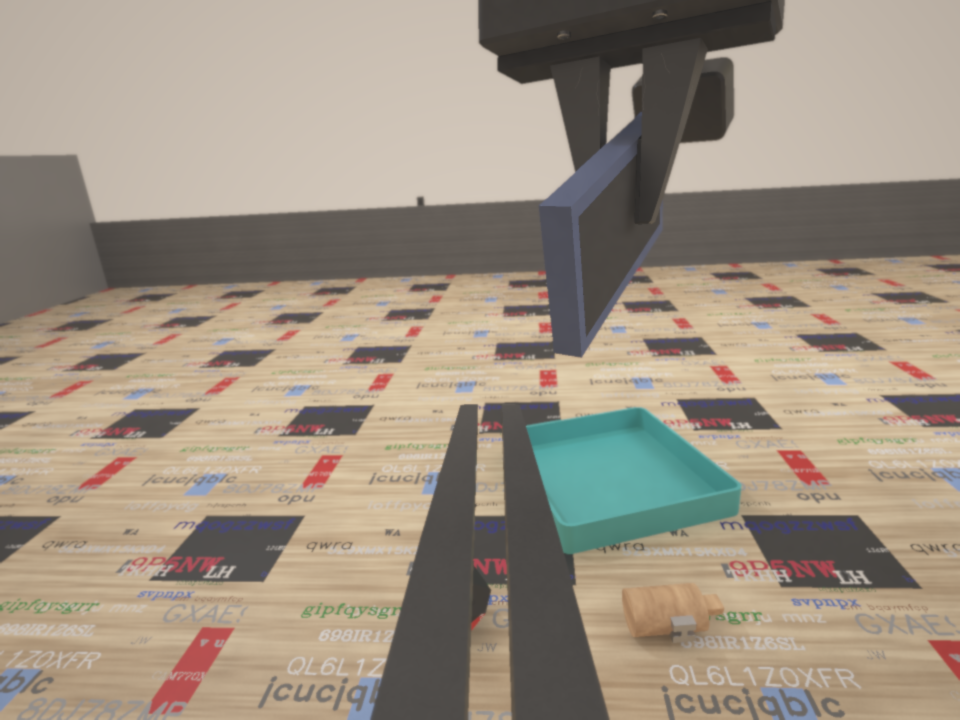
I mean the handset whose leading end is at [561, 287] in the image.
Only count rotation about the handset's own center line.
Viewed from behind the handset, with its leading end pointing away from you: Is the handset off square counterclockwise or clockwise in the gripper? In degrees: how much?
Counterclockwise, 4°
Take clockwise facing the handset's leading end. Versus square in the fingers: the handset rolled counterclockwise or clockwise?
Clockwise
